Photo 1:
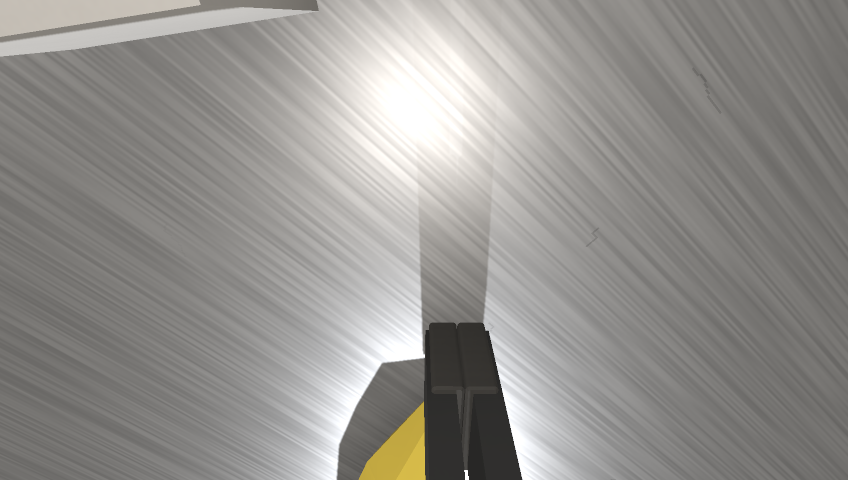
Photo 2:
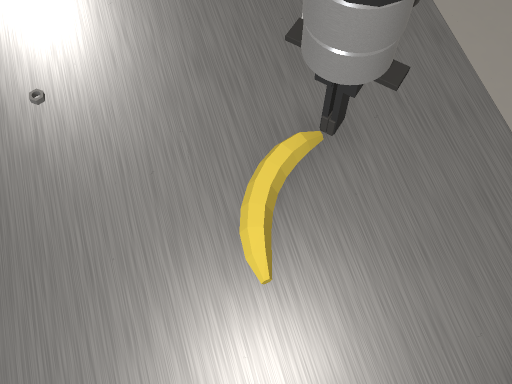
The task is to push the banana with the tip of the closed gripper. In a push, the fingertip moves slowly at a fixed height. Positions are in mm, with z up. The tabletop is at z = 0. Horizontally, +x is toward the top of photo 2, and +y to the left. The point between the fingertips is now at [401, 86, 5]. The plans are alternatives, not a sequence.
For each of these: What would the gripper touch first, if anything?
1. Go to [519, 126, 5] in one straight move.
The block
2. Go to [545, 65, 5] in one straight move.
The block
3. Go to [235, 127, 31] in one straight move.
The banana
